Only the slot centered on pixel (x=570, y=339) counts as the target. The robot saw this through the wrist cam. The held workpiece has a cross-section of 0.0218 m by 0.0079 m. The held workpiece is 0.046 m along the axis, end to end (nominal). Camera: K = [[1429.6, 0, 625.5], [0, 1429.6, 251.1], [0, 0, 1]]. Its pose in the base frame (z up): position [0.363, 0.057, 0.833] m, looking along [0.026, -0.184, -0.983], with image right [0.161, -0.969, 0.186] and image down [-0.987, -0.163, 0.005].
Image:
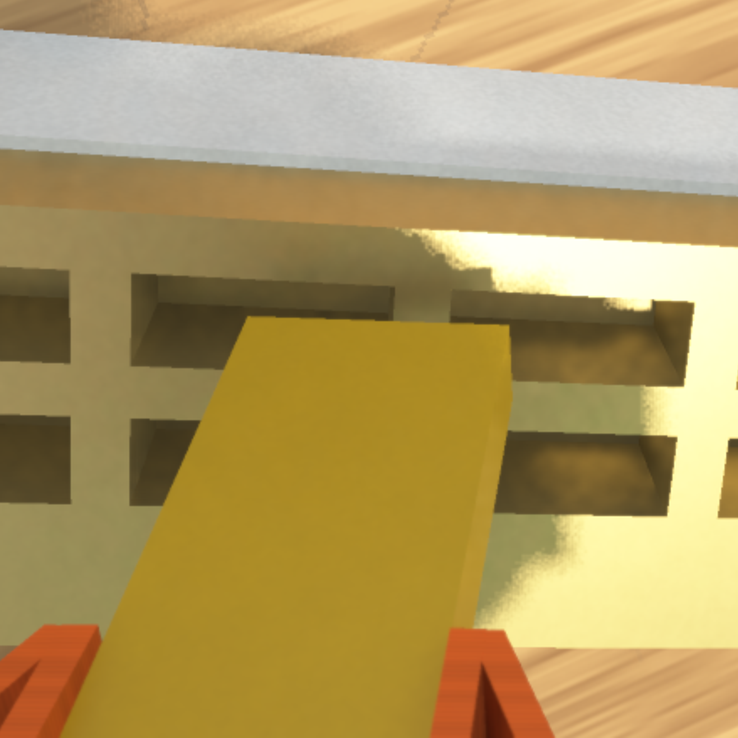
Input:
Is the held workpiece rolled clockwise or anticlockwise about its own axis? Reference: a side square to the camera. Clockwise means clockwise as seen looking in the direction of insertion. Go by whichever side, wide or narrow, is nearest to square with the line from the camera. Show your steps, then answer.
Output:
Across its leading end, its midline runs from (266, 348) to (502, 356)
Square to the camera, that would run from (267, 319) to (498, 385)
So it's rolled about 18° anticlockwise
=> Anticlockwise
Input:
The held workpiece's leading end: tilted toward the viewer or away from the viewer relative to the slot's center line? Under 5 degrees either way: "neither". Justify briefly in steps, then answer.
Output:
Leading end at (384, 352)
30 mm back along its center line: (301, 626)
If it were straight, that would be at (384, 524)
The difference has a component of 96.4 px away from the viewer
At about 13.34 px/mm, that's 96.4 / 13.34 = 7.2 mm
Its rear end leans asin(7.2 / 30) = 14° that way, so its leading end points toward the viewer
=> Toward
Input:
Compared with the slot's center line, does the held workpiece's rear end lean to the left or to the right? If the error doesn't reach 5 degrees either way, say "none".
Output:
Left
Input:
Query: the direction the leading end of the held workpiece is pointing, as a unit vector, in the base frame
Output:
[0.58, -0.11, -0.81]
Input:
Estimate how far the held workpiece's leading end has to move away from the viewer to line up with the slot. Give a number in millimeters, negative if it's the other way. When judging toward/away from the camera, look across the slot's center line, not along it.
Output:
4.9
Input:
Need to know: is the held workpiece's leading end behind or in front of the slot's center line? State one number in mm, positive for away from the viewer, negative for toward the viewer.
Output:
-4.9
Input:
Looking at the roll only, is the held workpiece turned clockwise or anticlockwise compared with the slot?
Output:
Anticlockwise
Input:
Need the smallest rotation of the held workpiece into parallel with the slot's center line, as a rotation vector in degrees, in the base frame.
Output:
[7, 18, 3]
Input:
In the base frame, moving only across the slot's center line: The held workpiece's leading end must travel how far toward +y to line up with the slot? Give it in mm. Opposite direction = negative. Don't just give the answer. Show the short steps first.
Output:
Move to the right ≈ 16.3 mm, along [0.33, -0.94, 0.07]
Move away from the viewer ≈ 4.9 mm, along [-0.89, -0.34, -0.29]
y: 16.3 × -0.94 + 4.9 × -0.34 = -17.0 mm
=> -17.0
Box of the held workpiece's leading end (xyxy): [261, 318, 503, 385]
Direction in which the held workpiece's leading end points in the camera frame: [0.05, -0.56, 0.83]
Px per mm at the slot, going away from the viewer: 10.1
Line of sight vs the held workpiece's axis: 40 degrees
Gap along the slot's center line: 7.3 mm
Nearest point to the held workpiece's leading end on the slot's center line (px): (581, 370)
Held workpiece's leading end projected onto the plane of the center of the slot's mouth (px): (383, 322)
